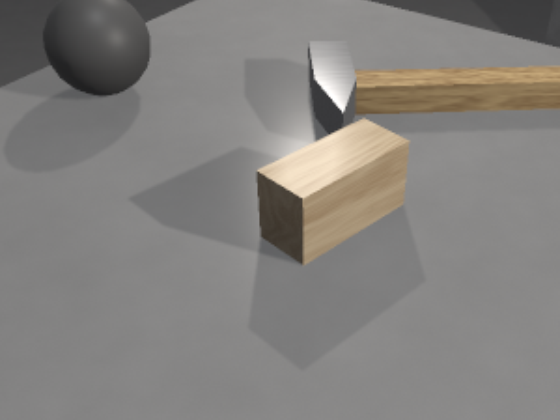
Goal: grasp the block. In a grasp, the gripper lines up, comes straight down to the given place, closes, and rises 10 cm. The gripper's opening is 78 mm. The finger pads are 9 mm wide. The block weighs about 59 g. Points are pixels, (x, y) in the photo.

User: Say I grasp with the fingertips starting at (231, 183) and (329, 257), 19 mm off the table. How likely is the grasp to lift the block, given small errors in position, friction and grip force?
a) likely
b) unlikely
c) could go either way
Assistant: a
